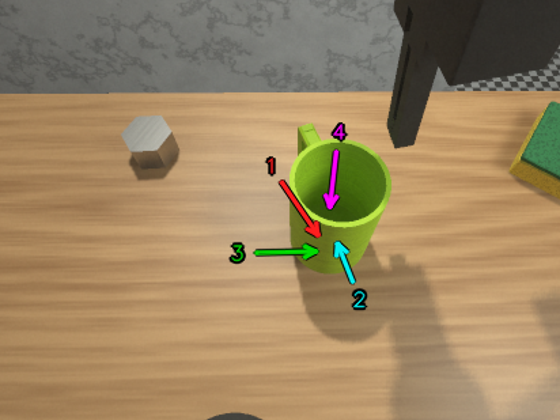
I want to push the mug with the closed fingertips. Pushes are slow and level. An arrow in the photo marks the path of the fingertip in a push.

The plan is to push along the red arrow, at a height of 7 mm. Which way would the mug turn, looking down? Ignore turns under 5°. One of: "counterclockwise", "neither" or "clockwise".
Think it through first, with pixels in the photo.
The push goes from (281, 182) to (317, 234).
In the photo, it goes mostly down.
The center of mass is at (329, 208). Projected to the push's height, it's at (325, 227).
The push's line passes left of the center of mass.
Pushing down, left of the center of mass, turns it counterclockwise.
Answer: counterclockwise
